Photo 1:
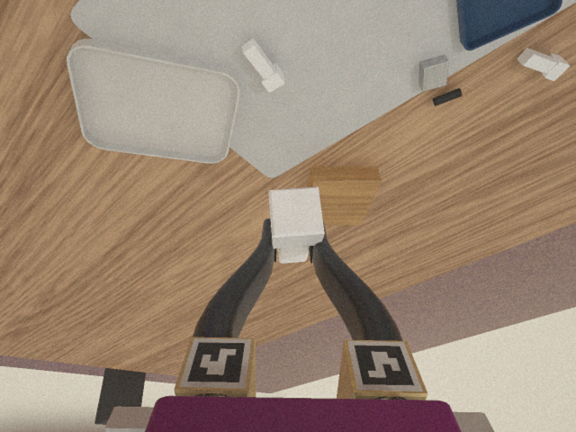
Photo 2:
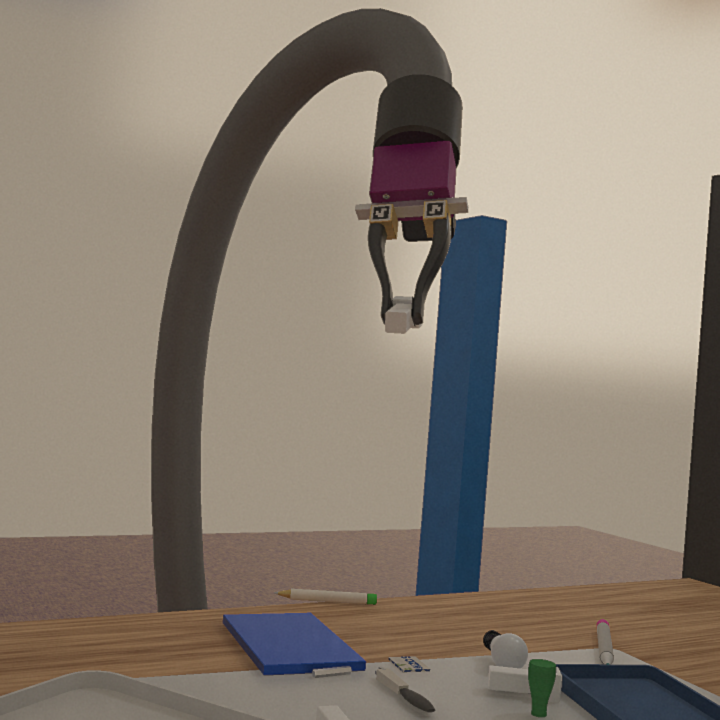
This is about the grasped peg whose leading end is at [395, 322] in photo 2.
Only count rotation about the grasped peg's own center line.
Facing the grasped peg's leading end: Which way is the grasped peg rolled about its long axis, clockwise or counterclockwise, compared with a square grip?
Clockwise
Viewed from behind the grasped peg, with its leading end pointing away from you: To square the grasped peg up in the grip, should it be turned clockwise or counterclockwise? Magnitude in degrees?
Clockwise, 6°
